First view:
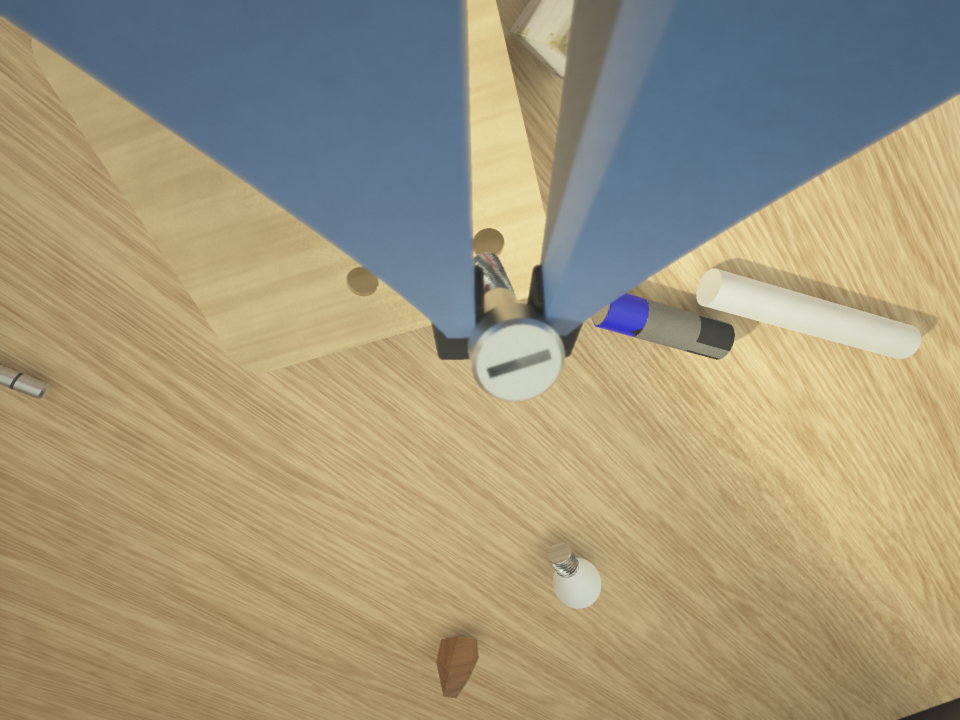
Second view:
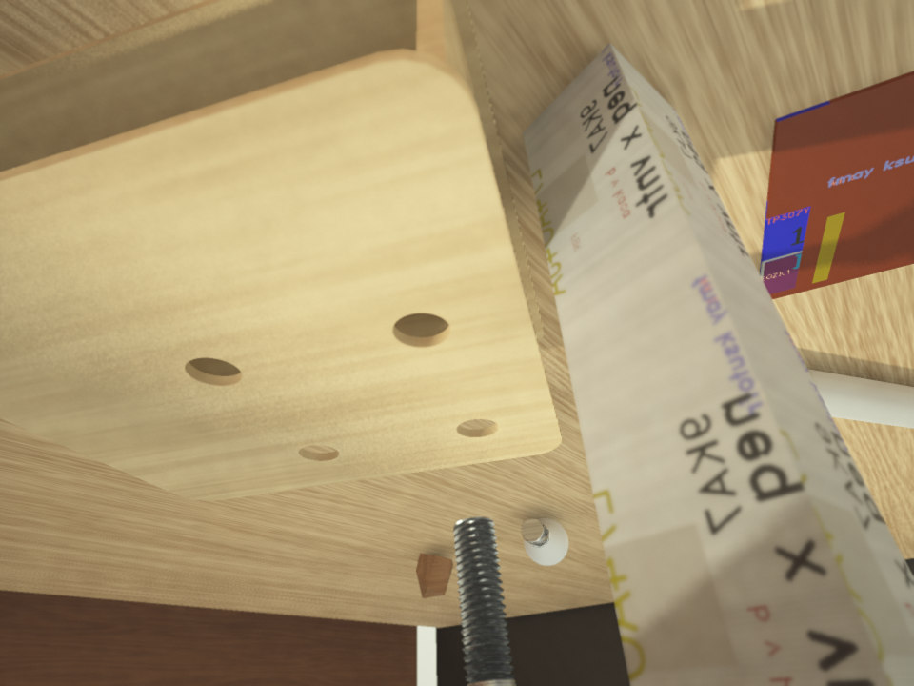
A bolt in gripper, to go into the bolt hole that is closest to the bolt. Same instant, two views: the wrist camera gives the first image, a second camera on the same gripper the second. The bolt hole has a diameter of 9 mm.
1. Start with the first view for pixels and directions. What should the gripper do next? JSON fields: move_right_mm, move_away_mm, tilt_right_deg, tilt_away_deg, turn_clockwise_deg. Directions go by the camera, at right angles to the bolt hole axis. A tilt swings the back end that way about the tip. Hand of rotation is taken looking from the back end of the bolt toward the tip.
{"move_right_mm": 1.8, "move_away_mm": 2.2, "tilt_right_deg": -3, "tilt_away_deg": 5, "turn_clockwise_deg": 0}
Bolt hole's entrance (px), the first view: (488, 243)
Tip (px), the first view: (485, 267)
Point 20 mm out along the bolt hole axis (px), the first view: (494, 273)
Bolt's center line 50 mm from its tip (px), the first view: (518, 362)
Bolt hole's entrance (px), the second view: (477, 428)
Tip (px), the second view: (473, 523)
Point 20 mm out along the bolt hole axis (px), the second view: (484, 524)
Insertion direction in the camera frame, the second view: [-0.04, -0.82, 0.57]
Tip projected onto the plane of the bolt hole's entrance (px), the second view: (467, 425)
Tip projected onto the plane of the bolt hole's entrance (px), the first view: (480, 237)
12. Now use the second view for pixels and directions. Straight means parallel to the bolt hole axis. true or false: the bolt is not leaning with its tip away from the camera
false
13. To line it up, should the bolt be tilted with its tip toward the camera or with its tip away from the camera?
Tilt it 5.5° with its tip toward the camera.
